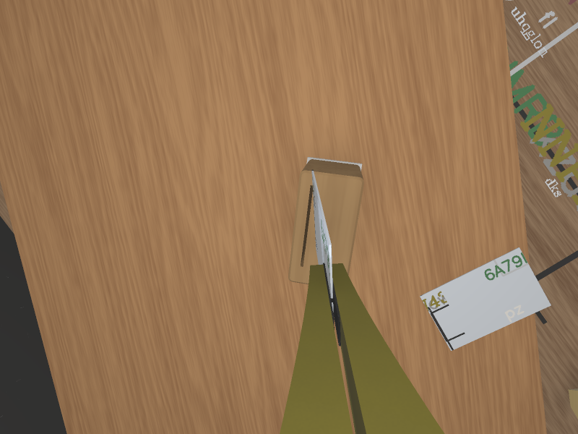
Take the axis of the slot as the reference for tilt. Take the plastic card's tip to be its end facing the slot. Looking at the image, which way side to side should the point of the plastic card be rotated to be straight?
Right
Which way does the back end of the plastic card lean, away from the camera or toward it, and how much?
Away from the camera, 7 degrees.
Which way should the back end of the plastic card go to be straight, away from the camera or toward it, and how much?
Toward the camera, 7 degrees.
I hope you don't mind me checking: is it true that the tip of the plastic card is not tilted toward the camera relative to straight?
No
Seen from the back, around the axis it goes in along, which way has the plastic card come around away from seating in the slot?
Counterclockwise
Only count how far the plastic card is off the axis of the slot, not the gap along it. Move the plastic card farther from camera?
Yes
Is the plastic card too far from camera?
No
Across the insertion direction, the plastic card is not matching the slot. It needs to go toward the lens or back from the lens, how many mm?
Back from the lens, 13 mm.
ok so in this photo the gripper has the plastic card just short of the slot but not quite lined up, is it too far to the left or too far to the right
too far to the right
